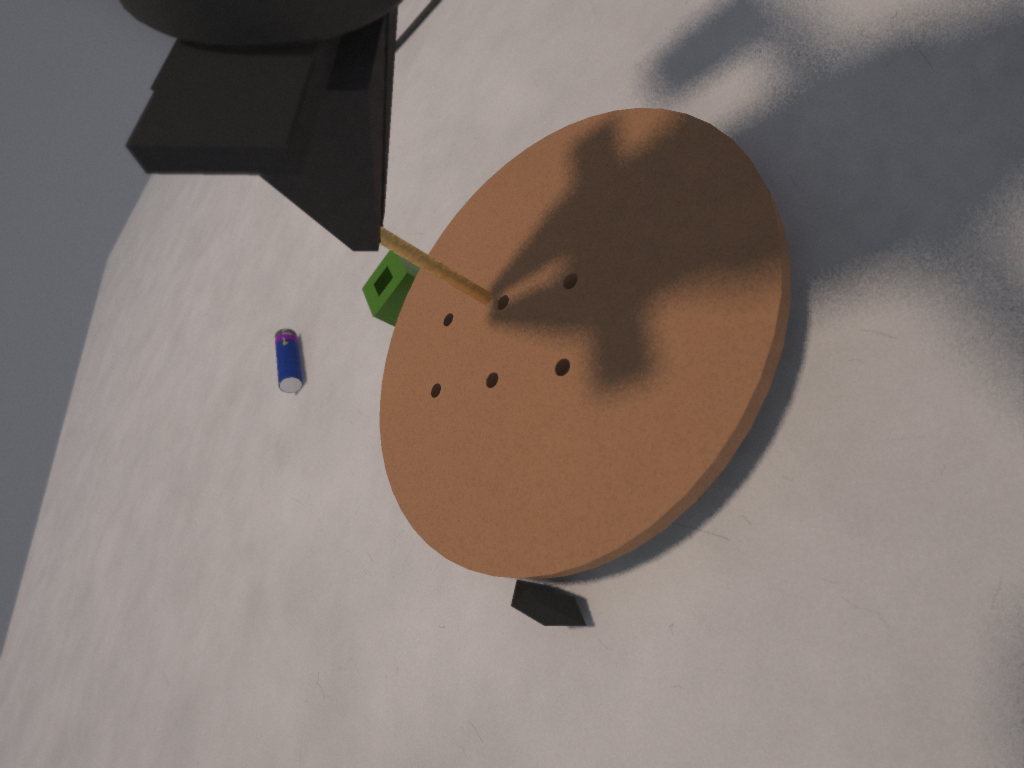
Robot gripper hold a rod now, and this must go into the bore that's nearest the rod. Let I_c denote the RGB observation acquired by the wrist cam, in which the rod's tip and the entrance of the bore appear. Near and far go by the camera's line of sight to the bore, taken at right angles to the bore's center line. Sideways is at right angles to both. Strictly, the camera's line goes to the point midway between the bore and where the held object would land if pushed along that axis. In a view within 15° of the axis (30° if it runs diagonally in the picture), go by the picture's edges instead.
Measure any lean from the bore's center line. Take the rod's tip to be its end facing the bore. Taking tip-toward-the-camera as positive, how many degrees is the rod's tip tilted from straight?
4 degrees
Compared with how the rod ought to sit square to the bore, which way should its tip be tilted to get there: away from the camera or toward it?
Away from the camera
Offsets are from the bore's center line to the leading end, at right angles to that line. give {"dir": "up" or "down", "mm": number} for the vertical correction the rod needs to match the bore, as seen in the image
{"dir": "up", "mm": 1.8}
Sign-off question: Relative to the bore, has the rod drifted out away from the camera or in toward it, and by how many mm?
Out away from the camera, 2.3 mm
